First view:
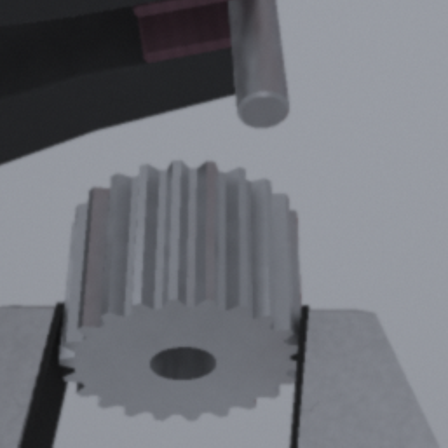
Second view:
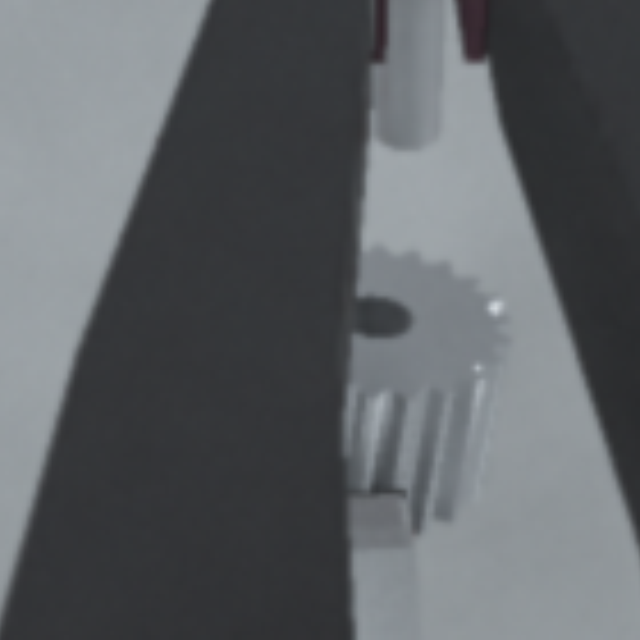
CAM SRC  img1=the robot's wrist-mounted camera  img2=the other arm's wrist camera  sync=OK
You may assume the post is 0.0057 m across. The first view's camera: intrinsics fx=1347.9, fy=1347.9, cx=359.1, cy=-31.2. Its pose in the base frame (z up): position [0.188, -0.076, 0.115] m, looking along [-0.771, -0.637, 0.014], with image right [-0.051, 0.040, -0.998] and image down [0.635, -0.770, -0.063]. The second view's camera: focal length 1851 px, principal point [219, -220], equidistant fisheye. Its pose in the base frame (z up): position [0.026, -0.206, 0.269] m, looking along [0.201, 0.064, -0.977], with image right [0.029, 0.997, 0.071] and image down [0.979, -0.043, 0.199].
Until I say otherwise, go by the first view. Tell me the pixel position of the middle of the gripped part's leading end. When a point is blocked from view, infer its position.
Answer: [186, 227]

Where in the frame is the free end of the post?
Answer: [263, 112]

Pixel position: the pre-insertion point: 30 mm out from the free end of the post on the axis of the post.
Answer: [288, 347]

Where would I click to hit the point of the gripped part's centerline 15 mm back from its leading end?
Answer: [183, 361]

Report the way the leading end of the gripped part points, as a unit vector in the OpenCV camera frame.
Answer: [-0.07, -0.71, 0.70]

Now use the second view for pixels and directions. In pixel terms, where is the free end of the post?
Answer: [405, 135]

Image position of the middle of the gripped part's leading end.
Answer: [375, 316]

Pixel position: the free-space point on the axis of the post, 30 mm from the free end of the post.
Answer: [393, 403]

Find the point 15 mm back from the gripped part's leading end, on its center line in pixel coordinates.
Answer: [355, 455]

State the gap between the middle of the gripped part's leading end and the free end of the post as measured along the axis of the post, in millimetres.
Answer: 12 mm

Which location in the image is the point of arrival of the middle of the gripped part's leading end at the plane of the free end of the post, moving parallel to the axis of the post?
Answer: [380, 198]

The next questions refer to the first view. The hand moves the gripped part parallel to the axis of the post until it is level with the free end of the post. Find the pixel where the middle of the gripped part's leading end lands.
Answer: [182, 140]

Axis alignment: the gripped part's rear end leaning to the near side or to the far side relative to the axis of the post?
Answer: Far side

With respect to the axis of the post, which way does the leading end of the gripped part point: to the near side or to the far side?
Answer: Near side

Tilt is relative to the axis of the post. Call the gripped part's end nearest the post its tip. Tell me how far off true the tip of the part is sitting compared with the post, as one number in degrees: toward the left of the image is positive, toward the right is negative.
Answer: -3.3°

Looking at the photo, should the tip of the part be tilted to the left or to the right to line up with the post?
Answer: To the left.

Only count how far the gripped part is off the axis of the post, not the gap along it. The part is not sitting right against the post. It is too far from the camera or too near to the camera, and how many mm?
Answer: Too far from the camera, by 3 mm.

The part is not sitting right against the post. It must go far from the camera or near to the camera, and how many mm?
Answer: Near to the camera, by 3 mm.

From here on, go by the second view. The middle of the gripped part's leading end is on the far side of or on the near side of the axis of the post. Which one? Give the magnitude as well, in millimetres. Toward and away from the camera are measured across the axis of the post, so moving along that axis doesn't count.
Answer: Near side, 9 mm
